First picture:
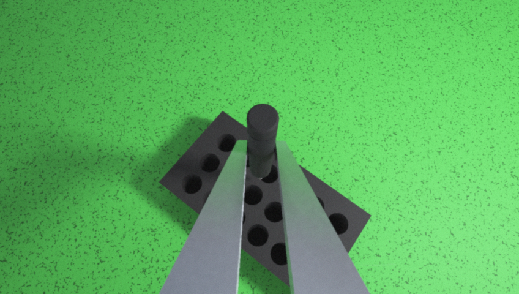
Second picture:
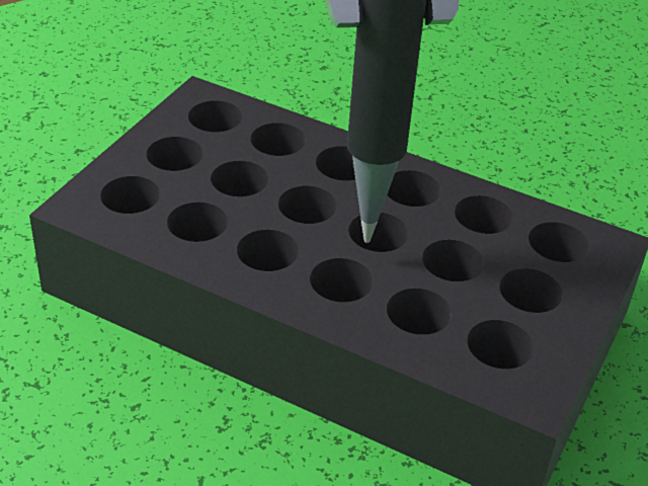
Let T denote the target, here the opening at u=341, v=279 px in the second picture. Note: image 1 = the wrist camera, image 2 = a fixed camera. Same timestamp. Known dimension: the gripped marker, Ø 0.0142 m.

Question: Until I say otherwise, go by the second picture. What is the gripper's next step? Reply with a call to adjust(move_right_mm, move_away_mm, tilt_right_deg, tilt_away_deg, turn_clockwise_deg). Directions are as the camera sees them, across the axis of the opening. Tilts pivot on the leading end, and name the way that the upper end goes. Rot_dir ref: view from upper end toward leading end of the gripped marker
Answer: adjust(-5.5, -7.7, 0, 0, 0)
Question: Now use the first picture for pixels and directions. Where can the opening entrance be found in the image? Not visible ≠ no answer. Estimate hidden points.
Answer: (268, 173)
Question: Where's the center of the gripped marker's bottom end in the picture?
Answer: (259, 178)
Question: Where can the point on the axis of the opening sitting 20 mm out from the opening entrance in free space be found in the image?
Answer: (269, 166)
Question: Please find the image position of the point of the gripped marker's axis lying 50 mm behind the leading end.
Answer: (260, 158)
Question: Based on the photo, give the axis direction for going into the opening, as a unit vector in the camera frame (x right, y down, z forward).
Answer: [-0.02, 0.34, 0.94]
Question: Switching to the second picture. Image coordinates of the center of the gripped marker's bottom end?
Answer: (367, 240)
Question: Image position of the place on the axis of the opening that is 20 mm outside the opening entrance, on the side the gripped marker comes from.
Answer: (346, 219)
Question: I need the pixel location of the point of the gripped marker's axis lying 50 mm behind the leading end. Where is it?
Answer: (384, 73)
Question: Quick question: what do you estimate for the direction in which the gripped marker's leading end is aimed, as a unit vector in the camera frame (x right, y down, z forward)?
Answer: [-0.05, 0.75, 0.66]
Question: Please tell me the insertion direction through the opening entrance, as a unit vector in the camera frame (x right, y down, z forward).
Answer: [-0.05, 0.75, 0.66]
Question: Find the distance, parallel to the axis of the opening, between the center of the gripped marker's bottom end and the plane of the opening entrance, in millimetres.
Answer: 7.0 mm
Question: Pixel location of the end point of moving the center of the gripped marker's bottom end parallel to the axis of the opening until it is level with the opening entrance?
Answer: (365, 261)
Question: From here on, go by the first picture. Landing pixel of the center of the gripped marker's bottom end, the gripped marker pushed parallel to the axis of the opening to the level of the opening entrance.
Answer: (259, 181)
